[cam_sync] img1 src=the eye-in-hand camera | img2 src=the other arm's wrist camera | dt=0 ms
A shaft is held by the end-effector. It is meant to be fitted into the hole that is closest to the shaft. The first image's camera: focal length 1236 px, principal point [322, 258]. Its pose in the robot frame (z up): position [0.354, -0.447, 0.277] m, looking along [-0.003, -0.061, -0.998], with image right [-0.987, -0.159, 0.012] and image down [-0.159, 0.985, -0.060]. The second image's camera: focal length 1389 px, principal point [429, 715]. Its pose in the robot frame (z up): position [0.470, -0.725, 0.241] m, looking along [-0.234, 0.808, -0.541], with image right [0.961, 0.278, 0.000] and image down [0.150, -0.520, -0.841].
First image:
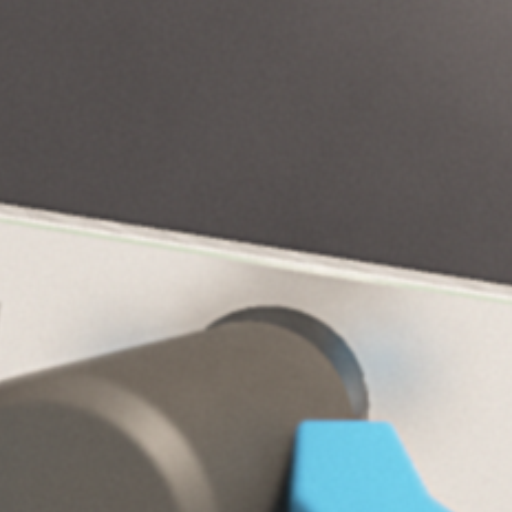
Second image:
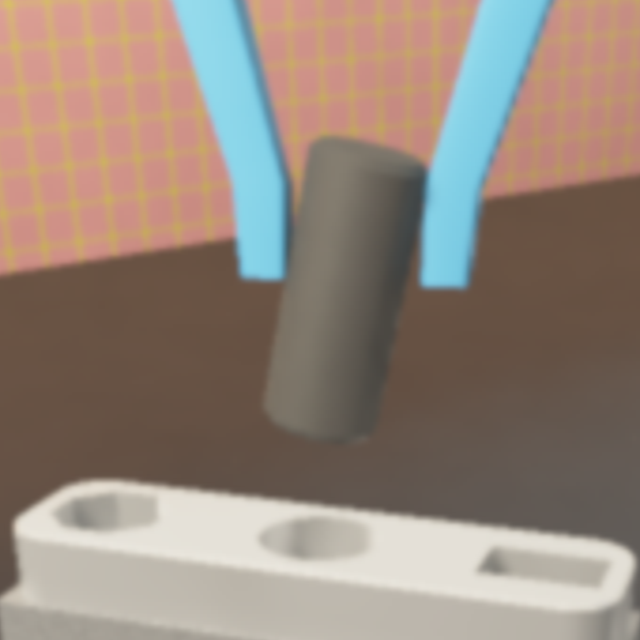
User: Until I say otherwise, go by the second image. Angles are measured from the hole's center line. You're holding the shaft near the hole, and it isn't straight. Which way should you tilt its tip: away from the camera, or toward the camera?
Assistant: toward

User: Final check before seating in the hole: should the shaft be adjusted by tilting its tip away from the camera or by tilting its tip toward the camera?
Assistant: It should be adjusted by tilting its tip 2° toward the camera.

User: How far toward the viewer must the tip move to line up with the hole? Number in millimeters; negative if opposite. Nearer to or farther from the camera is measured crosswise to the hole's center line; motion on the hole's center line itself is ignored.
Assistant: -1

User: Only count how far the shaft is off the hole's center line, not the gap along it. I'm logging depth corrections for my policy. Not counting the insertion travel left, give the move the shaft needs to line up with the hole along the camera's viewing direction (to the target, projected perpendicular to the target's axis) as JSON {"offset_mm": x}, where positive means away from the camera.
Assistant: {"offset_mm": 1}

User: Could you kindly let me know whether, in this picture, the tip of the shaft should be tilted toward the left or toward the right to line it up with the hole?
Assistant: The tip should be tilted toward the right.

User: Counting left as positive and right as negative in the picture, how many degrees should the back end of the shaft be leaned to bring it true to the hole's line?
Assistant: 11°
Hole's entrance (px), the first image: [268, 406]
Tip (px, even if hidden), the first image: [252, 426]
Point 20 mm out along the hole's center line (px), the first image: [261, 427]
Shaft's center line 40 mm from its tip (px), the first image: [142, 491]
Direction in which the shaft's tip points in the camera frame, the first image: [0.20, -0.02, 0.98]
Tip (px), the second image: [319, 424]
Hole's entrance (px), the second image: [319, 537]
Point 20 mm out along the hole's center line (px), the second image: [318, 458]
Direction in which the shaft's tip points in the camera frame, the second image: [-0.22, 0.85, 0.49]
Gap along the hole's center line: 29 mm
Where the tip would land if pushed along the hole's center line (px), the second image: [321, 540]
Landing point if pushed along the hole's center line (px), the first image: [263, 397]
